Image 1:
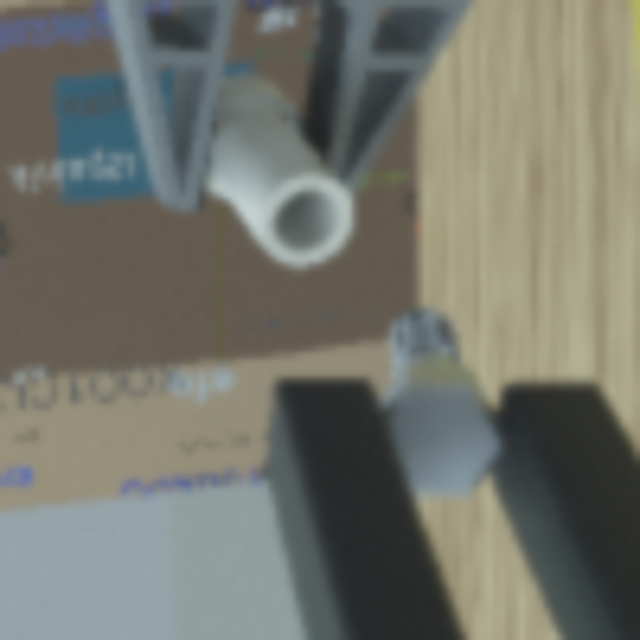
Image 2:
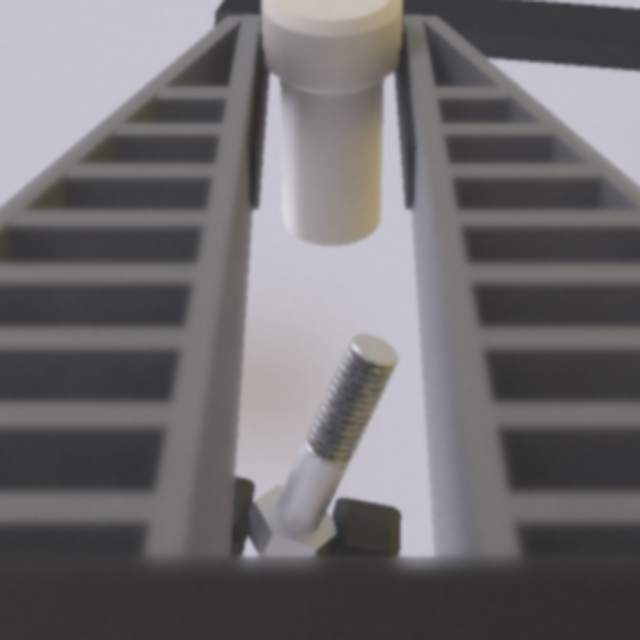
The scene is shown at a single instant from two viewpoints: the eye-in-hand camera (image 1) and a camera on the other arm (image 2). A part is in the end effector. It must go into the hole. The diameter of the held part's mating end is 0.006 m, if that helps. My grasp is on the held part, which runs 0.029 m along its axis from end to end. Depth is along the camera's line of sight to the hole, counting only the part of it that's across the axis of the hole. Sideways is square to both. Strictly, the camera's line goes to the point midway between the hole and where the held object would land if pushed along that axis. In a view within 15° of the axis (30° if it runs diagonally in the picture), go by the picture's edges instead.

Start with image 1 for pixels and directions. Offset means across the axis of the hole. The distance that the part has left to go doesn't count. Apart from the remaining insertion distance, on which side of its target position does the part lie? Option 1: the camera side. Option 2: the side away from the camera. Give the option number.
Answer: 2
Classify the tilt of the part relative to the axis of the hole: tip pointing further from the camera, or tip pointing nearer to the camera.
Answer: further
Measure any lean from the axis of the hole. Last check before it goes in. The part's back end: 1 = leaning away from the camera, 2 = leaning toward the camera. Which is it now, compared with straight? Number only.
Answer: 2
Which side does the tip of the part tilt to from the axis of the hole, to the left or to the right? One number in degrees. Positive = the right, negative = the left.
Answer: 9
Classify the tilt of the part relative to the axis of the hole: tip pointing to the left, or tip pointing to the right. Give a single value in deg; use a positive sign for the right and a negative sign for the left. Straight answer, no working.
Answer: 9
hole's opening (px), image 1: (306, 220)
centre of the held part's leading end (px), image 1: (423, 336)
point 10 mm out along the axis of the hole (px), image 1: (340, 265)
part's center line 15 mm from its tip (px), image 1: (430, 386)
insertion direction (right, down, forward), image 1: [-0.17, -0.39, 0.90]
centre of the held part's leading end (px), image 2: (375, 348)
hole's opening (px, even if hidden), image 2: (332, 216)
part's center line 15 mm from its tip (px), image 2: (326, 453)
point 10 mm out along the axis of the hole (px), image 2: (332, 292)
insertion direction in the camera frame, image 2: [0.00, -0.86, -0.51]
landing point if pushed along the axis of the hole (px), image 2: (378, 202)
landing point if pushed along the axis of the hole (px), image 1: (347, 241)
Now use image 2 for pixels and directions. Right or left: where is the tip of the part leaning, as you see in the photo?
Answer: right
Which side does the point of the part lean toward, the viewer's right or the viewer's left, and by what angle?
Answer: The viewer's right, 22°
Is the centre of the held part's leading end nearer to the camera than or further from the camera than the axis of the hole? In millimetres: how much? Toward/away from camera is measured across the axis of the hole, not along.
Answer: 2.5 mm further
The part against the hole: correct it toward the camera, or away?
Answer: toward the camera
